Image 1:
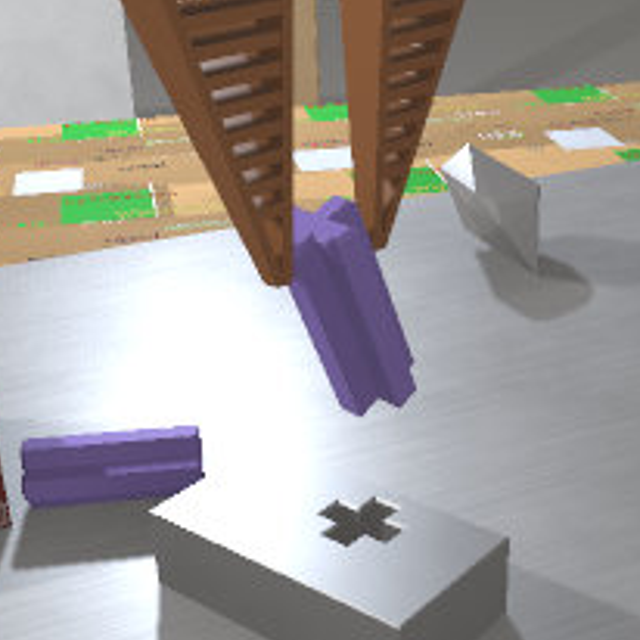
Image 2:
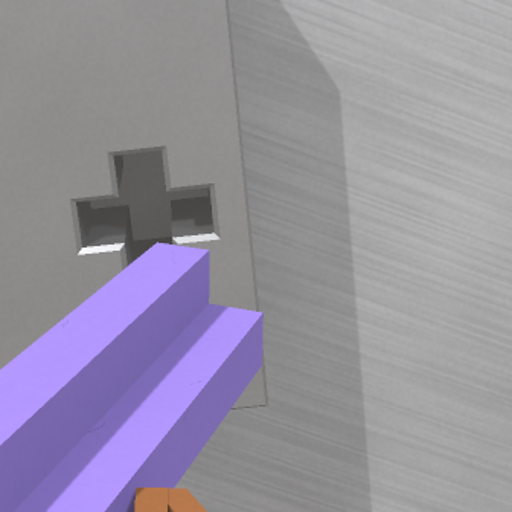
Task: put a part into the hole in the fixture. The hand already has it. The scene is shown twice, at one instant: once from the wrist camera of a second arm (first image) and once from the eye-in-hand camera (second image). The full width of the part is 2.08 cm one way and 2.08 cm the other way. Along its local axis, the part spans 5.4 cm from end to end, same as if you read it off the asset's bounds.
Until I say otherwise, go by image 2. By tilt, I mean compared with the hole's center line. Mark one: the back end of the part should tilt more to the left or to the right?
right

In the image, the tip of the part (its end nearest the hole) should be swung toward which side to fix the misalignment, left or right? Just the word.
left

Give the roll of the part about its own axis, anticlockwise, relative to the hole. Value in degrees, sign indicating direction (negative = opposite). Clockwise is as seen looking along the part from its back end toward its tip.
-7

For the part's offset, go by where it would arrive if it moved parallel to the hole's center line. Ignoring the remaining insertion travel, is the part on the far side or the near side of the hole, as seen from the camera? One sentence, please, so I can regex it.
It is on the far side.

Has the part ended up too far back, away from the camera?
Yes

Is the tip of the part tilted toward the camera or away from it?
toward

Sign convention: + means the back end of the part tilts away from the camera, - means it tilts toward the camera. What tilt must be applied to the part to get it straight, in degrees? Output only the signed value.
-2

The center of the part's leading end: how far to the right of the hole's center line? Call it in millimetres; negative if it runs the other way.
6

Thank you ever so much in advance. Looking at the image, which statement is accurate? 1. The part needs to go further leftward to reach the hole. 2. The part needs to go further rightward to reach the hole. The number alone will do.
1
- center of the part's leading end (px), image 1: [379, 388]
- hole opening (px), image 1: [361, 520]
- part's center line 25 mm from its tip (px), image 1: [350, 316]
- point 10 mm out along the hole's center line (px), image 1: [360, 488]
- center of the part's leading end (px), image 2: [186, 321]
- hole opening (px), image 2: [145, 219]
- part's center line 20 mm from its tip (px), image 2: [117, 393]
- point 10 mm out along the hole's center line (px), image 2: [144, 239]
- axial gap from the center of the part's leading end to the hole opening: 37 mm
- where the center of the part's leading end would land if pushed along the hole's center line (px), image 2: [181, 228]
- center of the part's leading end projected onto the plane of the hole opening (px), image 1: [381, 514]
